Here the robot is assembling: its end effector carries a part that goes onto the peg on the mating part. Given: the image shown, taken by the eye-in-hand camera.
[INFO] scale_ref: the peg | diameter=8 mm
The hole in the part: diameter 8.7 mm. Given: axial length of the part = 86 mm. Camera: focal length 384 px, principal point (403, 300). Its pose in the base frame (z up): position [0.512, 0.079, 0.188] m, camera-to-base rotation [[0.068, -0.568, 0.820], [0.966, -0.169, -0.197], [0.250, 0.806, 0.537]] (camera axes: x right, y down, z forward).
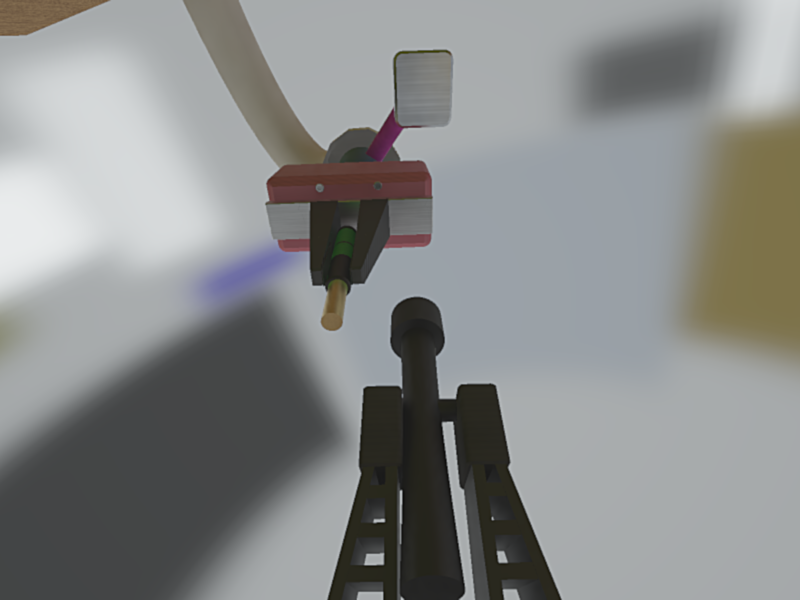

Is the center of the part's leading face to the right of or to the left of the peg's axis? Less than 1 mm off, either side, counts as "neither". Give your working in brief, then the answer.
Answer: Leading end at (416, 317), peg at (331, 322)
Gap along the axis ≈ 1.1 mm
Pushed straight on, it lands at (415, 316)
Its miss has a component of 84.0 px right
Scale that way ≈ 2.73 px/mm
Offset = 84.0 / 2.73 = 30.8 mm
=> Right
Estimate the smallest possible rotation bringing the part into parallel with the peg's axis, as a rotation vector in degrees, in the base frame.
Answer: [0, 1, -3]
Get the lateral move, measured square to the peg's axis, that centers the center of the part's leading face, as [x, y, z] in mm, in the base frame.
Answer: [-4.0, -29.9, -6.4]
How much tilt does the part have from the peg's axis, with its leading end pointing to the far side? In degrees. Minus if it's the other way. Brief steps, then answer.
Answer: Leading end at (416, 317)
50 mm back along its center line: (422, 426)
If it were straight, that would be at (433, 425)
The difference has a component of 0.7 px to the far side
At about 2.77 px/mm, that's 0.7 / 2.77 = 0.3 mm
Its rear end leans asin(0.3 / 50) = 0° that way
=> 0
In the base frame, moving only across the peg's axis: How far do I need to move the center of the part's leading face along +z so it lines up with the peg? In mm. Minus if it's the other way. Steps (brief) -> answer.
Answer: Move right ≈ -30.7 mm, along [0.12, 0.95, 0.30]
Move to the far side ≈ 2.9 mm, along [-0.08, -0.29, 0.95]
z: -30.7 × 0.3 + 2.9 × 0.95 = -6.5 mm
=> -6.5
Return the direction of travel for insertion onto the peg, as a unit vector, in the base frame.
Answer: [0.99, -0.14, 0.04]
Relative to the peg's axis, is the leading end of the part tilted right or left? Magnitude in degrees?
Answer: Right, 3°
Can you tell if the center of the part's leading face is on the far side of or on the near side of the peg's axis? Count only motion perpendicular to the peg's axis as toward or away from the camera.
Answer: Near side
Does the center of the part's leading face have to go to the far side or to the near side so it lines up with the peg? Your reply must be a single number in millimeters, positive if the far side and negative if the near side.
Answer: 2.9
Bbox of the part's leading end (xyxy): [391, 296, 441, 338]
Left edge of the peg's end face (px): (320, 322)
